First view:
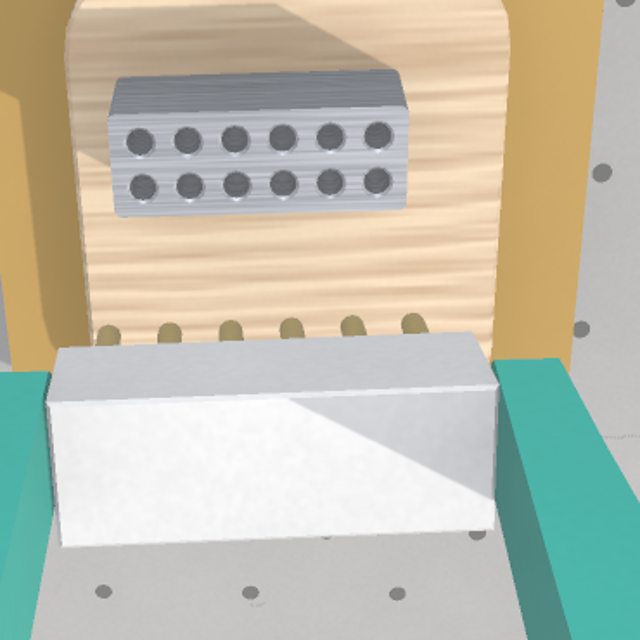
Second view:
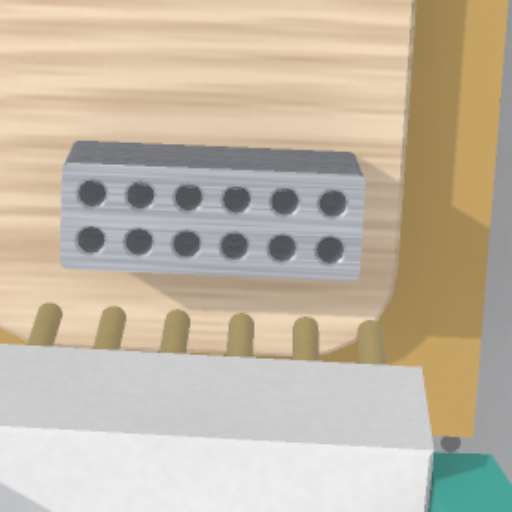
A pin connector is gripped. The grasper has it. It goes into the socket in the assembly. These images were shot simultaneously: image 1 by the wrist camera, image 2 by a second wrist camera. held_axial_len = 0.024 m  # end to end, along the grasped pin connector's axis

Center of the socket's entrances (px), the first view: (259, 163)
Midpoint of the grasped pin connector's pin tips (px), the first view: (261, 359)
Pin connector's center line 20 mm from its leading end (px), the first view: (272, 447)
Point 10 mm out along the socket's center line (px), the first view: (259, 198)
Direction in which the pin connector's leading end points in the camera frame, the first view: [-0.03, -0.42, 0.91]
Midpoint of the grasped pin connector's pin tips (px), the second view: (208, 351)
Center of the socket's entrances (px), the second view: (211, 222)
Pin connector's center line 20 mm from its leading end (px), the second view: (194, 480)
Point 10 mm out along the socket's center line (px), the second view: (211, 245)
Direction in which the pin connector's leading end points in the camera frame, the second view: [0.04, -0.36, 0.93]
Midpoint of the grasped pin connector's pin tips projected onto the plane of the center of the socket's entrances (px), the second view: (211, 220)
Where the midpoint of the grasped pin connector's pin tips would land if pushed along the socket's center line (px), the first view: (259, 165)

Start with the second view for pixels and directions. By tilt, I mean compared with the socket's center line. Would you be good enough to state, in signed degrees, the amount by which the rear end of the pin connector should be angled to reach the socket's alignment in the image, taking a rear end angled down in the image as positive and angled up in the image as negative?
-9°

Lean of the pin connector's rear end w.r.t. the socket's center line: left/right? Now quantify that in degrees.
Left, 2°

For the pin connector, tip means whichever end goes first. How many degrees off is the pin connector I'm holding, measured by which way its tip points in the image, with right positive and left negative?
2°

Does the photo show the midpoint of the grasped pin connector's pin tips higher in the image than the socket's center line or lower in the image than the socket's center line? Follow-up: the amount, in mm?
0 mm
